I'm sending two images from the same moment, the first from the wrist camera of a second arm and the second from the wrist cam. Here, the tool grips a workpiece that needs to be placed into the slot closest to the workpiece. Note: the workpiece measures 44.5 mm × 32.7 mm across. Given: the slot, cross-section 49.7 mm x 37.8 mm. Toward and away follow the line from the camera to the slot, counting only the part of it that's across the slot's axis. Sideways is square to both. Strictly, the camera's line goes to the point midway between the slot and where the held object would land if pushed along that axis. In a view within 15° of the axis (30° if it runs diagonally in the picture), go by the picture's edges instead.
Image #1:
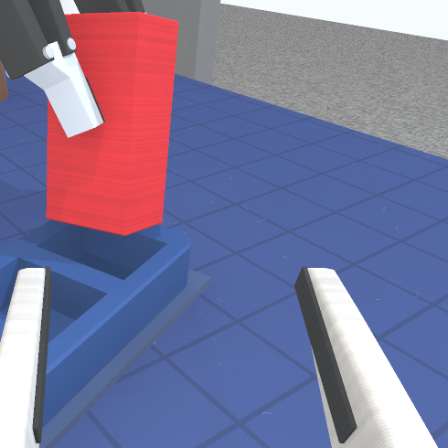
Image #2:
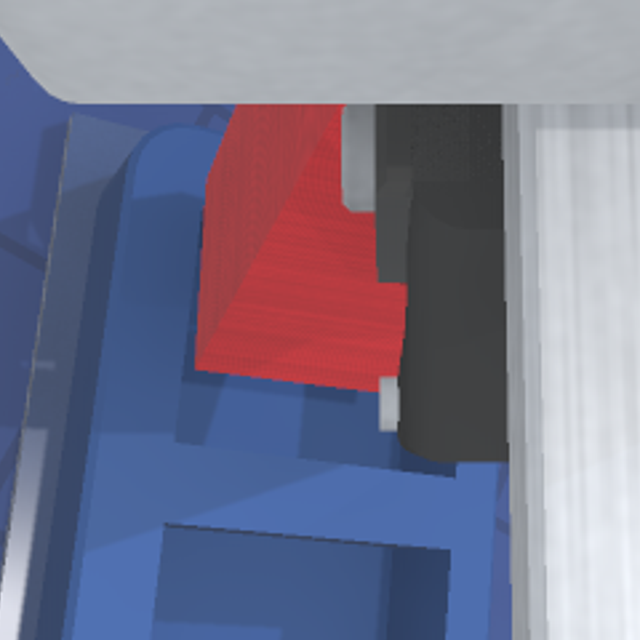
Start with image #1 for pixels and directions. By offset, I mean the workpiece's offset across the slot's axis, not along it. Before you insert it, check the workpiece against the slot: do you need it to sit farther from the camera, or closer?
Closer

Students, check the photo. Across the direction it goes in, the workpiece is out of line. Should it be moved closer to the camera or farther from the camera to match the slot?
Closer

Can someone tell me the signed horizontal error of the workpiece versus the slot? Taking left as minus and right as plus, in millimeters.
+1 mm

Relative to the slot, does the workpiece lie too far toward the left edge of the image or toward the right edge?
It lies too far toward the right edge.

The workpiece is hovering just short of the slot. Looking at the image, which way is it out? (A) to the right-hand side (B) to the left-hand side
A

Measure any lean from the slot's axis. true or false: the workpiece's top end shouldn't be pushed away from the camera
true

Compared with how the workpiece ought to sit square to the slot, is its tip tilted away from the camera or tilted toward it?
Toward it

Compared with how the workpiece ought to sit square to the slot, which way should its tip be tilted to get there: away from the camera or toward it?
Away from the camera

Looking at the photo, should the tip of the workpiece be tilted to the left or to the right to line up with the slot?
To the right.

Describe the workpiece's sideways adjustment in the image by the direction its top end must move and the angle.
Left, 2.7°

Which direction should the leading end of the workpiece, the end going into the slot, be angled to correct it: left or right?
right
